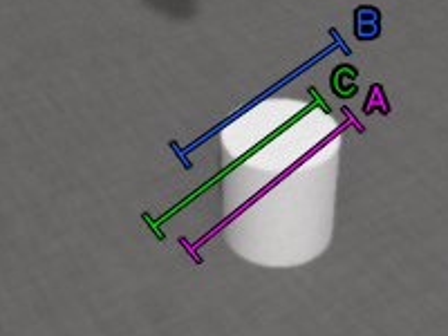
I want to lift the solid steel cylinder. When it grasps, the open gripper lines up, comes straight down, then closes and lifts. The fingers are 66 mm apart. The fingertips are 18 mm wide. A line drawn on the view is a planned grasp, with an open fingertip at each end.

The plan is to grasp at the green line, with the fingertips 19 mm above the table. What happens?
It's held firmly, and lifts cleanly.
